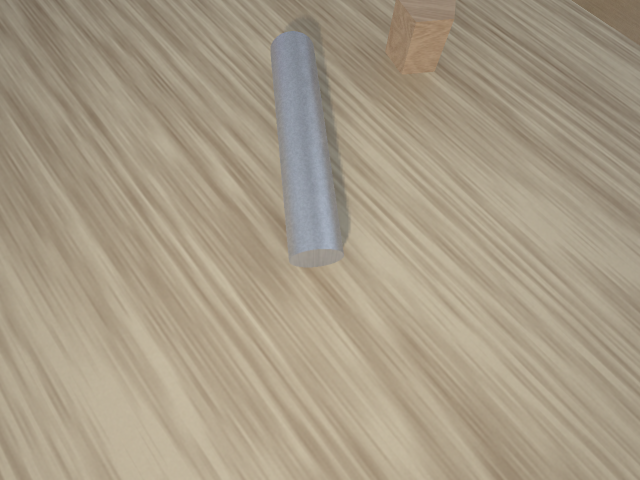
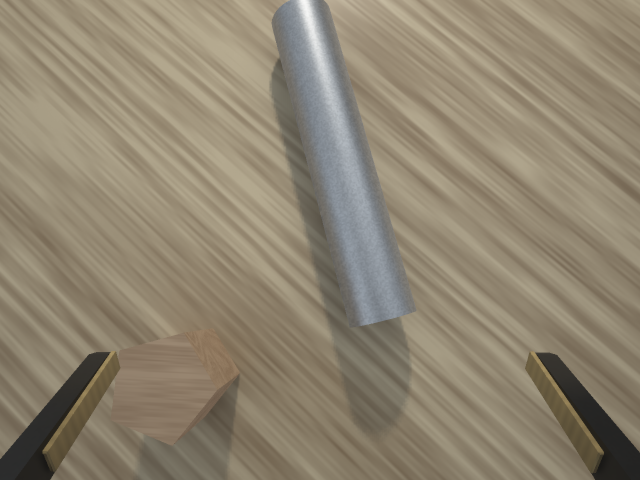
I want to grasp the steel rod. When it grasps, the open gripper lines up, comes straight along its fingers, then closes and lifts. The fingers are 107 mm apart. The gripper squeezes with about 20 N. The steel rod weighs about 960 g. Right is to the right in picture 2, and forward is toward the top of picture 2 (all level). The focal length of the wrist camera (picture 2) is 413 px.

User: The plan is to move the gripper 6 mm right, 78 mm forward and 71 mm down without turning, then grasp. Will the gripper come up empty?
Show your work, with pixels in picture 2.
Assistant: Open fingertips: (220, 169) and (450, 169)
Their height above the table: 25 mm
Way in: clear.
The fingers overlap it by 9 mm from their tips.
They meet a corner or a slope.
That's too steep for friction to hold.
Answer: Yes

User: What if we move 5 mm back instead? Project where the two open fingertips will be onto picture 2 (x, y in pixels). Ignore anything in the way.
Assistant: (117, 378) and (528, 379)

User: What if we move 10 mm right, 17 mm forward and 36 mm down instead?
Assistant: (200, 297) and (502, 297)
